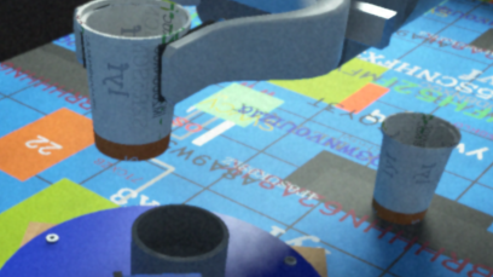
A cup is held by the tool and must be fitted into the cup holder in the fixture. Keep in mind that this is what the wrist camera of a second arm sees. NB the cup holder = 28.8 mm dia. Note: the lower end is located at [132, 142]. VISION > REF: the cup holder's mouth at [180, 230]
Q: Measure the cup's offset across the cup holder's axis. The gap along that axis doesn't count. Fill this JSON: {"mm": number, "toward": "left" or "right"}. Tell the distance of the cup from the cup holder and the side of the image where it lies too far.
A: {"mm": 17.2, "toward": "left"}
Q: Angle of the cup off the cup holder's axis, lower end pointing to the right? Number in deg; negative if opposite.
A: 0
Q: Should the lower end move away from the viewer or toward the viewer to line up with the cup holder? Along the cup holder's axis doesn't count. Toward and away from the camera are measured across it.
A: Toward
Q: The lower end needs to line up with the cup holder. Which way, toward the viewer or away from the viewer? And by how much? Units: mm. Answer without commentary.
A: 20.1 mm toward
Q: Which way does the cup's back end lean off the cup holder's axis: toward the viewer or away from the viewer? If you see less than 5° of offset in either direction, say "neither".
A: neither
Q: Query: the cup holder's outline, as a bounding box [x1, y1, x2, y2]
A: [136, 206, 223, 257]
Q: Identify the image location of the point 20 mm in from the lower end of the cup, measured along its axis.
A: [133, 85]
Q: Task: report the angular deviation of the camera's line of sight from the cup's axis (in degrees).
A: 61
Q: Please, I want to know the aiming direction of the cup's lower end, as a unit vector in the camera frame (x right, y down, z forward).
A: [-0.02, 0.76, 0.65]
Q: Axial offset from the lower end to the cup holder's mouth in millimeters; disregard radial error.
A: 20.9 mm
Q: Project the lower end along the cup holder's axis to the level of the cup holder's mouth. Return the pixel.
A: [131, 195]
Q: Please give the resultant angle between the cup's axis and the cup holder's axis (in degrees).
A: 0
